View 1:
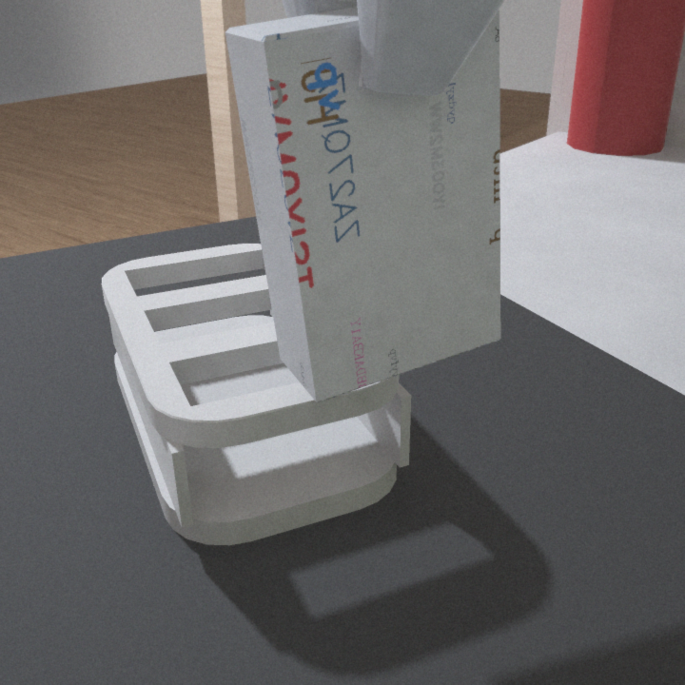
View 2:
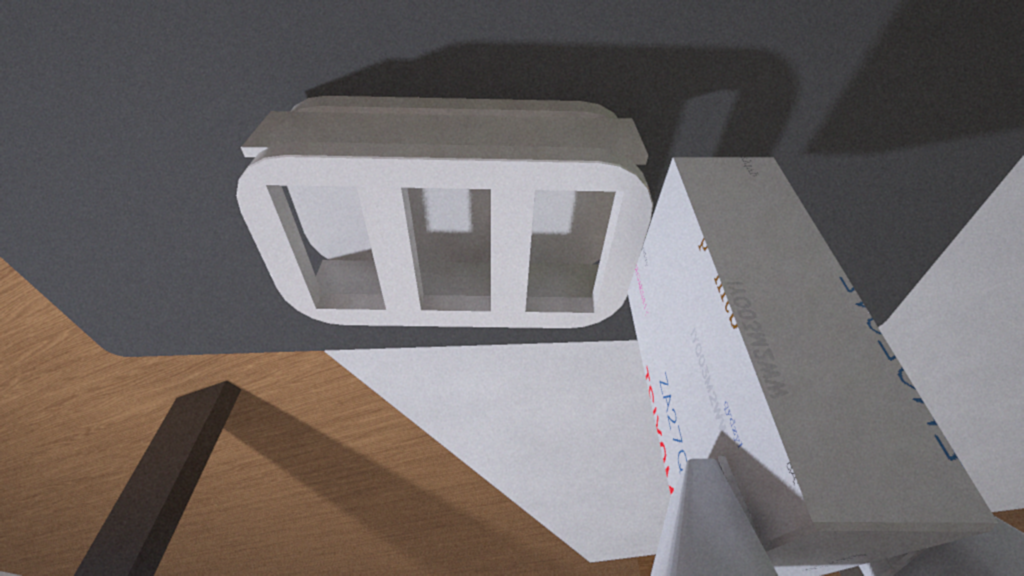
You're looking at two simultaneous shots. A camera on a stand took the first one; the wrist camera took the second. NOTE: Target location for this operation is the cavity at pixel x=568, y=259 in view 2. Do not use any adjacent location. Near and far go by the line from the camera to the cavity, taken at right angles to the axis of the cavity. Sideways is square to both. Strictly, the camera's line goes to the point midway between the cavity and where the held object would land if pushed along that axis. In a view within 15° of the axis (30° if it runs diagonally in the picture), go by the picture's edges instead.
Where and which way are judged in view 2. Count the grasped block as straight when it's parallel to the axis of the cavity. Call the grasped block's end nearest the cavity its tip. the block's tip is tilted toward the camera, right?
yes

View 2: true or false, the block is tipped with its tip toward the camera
true

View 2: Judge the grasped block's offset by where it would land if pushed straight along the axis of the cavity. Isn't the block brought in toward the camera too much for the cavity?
Yes

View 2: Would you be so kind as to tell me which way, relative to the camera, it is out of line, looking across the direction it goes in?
Toward the camera

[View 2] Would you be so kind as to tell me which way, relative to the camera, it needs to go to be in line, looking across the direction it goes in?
Away from the camera

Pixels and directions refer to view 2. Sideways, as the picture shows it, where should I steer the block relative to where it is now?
Further left

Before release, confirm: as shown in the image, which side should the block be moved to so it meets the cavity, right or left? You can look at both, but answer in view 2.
Left

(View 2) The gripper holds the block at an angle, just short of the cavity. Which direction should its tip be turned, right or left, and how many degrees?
Left, 2 degrees

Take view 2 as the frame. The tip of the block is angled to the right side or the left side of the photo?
It is angled to the right side.

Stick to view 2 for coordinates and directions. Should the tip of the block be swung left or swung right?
It should be swung left.
